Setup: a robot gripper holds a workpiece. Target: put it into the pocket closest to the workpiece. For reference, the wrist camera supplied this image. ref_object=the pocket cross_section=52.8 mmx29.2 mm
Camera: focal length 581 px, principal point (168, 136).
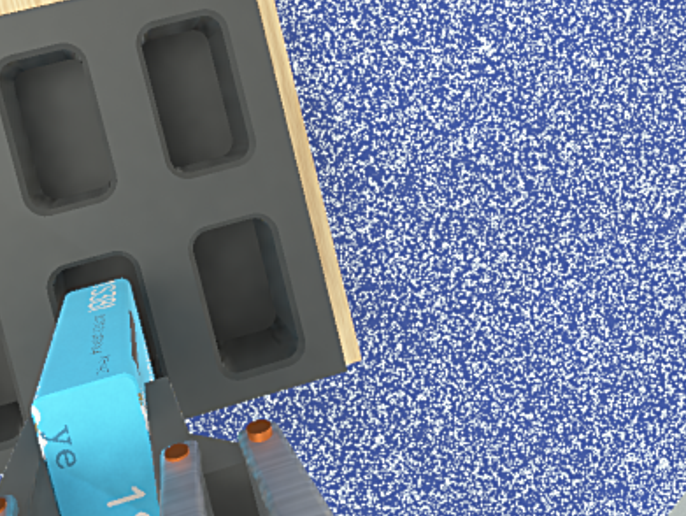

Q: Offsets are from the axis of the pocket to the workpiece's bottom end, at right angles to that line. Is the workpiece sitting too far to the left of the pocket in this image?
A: No
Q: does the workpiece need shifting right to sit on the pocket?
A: no
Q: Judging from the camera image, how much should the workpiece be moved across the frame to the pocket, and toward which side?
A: 1.5 mm toward the left
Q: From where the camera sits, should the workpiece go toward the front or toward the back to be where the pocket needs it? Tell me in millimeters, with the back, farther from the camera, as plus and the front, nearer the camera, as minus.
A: -2.4 mm
